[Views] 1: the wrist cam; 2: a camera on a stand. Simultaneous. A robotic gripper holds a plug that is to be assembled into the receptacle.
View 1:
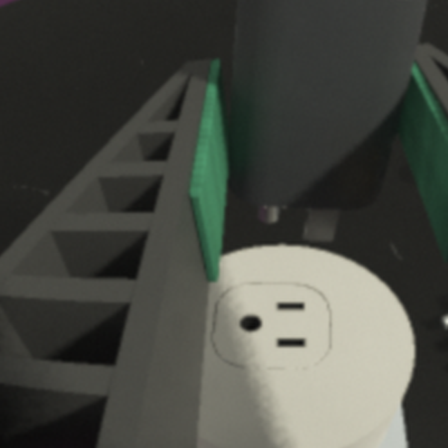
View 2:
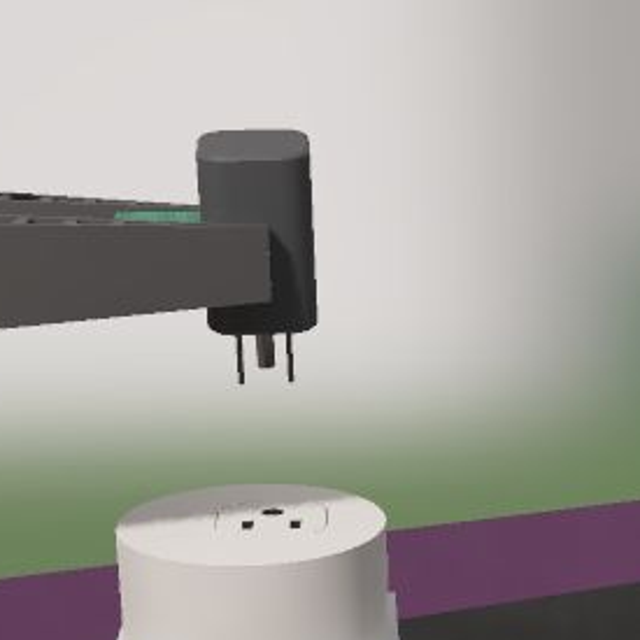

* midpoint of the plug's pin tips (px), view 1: [293, 218]
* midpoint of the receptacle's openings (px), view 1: [272, 323]
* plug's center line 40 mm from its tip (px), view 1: [318, 62]
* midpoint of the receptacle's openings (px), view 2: [271, 518]
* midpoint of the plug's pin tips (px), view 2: [266, 373]
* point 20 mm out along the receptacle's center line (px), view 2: [268, 447]
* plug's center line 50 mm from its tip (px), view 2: [255, 182]
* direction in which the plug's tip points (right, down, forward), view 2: [0.00, 0.89, 0.46]
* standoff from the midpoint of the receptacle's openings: 40.9 mm
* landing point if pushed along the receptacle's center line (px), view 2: [273, 523]
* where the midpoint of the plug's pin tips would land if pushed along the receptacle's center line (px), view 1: [287, 322]
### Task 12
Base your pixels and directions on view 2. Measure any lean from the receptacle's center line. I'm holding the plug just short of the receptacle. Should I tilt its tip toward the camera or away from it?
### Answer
Toward the camera.
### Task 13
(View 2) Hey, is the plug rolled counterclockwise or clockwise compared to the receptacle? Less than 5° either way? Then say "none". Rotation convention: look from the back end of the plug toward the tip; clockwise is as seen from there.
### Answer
none
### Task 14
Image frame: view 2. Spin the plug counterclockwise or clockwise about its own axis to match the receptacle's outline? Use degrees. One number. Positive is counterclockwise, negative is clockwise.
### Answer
-2
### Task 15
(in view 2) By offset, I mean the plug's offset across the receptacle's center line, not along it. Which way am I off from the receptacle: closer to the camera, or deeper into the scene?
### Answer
Closer to the camera.
